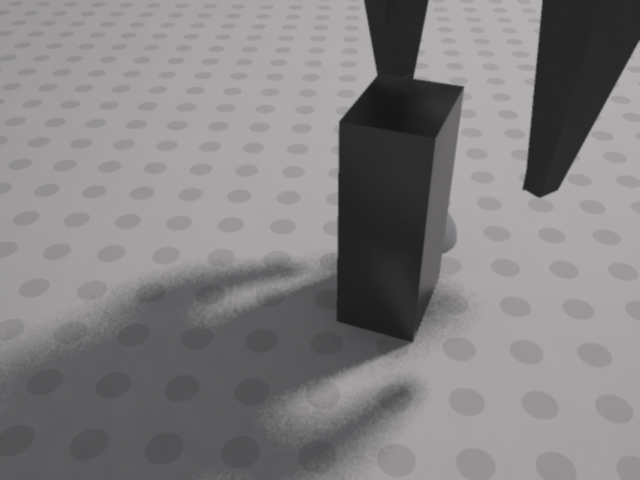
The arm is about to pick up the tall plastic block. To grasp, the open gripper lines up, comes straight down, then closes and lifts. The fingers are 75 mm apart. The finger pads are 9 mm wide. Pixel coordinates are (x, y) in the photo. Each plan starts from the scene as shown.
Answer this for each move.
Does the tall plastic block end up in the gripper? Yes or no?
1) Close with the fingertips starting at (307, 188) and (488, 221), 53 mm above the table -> Yes
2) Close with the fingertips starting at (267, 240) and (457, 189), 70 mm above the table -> No
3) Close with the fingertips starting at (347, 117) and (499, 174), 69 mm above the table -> Yes
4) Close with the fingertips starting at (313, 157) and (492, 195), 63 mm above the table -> Yes
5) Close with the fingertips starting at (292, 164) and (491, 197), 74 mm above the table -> Yes
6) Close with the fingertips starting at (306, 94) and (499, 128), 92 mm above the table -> Yes
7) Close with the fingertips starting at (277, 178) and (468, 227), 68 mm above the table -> Yes
